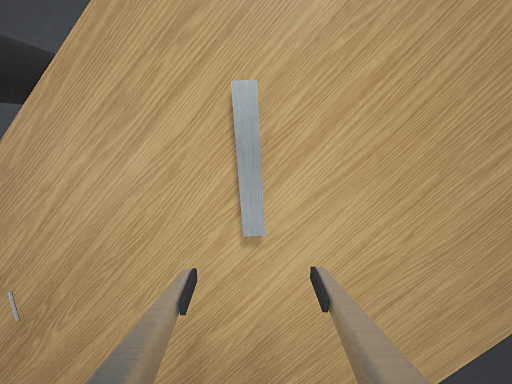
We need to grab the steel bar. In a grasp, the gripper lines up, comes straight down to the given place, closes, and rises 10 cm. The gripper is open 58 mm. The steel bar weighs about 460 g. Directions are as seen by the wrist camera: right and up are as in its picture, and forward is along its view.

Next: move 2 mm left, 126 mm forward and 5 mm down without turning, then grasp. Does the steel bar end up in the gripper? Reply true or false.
false

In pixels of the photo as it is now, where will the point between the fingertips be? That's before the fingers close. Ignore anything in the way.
[253, 236]
